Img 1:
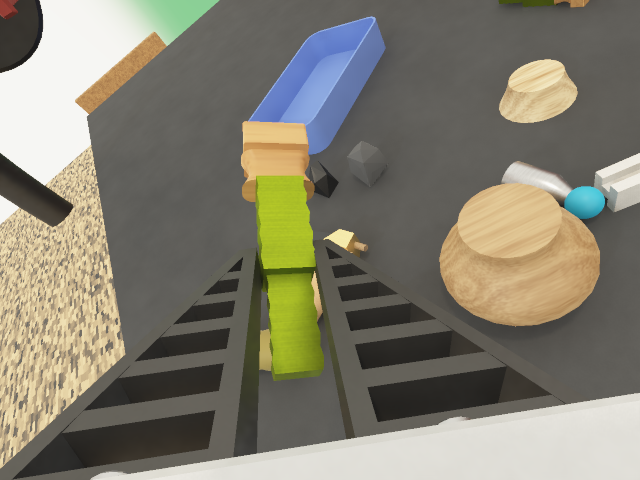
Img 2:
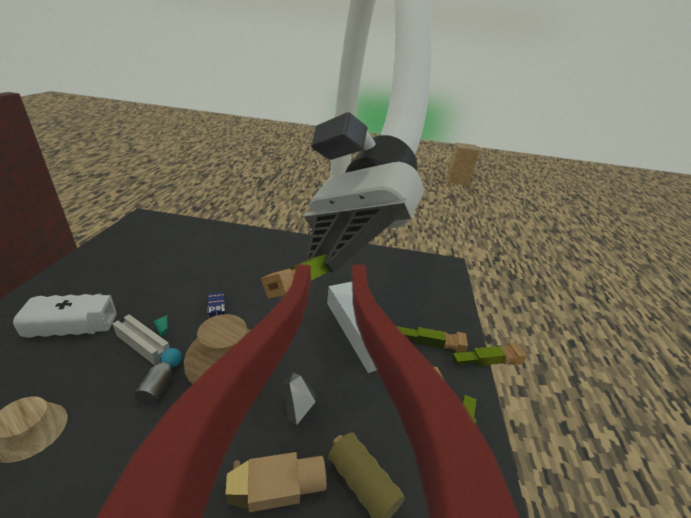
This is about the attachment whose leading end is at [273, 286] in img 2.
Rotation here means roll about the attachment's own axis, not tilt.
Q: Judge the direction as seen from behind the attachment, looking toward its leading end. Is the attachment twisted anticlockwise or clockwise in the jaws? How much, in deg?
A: 10 degrees clockwise

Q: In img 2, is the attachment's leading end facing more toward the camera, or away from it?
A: toward
